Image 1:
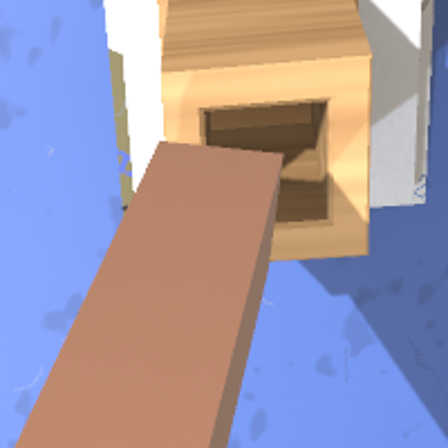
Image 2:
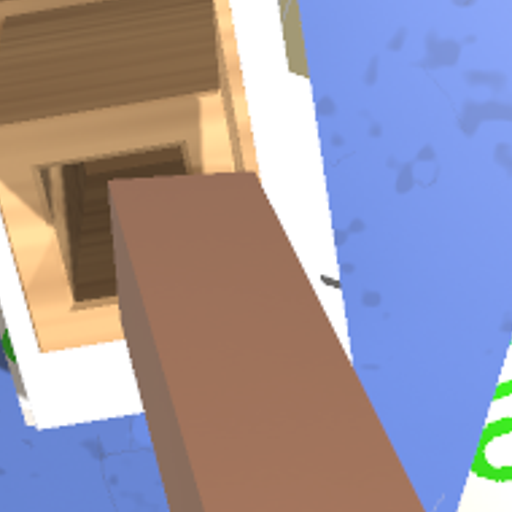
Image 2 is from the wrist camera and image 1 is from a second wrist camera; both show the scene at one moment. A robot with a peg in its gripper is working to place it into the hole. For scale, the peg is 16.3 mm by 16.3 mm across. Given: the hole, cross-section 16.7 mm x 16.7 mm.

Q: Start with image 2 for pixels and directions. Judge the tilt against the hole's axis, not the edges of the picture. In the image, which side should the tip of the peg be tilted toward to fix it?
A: Right
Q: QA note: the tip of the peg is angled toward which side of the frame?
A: Left
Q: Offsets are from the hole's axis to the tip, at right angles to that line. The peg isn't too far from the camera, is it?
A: No, it isn't.
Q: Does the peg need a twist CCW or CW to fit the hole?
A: It needs an 8° twist CCW.
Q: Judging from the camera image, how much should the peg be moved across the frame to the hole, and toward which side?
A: 6.9 mm toward the left
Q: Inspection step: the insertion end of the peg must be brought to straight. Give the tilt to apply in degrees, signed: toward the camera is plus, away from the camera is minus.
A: 2°
